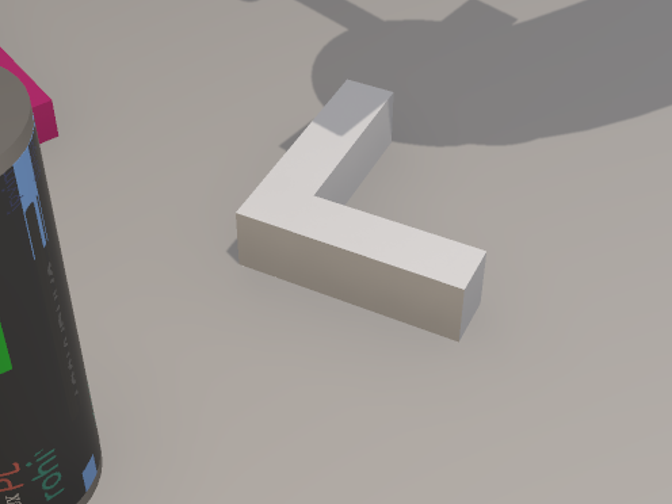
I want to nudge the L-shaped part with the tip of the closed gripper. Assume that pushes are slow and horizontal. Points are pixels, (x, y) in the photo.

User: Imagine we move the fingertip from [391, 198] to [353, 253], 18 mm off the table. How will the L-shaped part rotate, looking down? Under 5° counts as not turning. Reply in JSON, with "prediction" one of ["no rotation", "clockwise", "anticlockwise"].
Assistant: {"prediction": "clockwise"}
